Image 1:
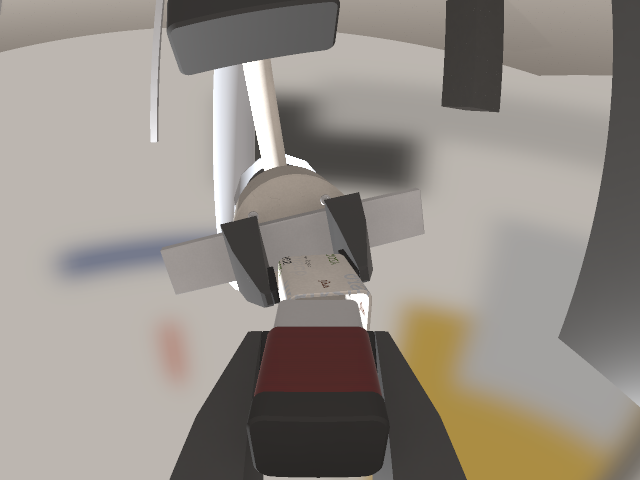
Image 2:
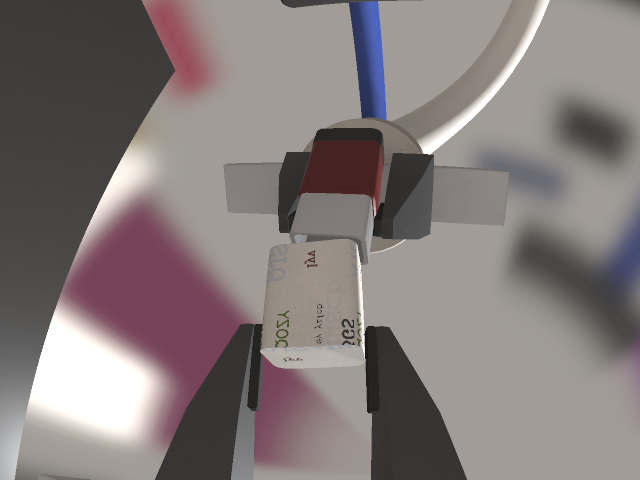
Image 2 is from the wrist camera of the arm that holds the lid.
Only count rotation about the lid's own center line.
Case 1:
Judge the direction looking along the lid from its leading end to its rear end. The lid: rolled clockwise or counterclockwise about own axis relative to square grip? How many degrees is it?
clockwise, 11°
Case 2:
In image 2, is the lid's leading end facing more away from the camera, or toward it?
away
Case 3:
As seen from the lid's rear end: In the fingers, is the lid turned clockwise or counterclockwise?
counterclockwise
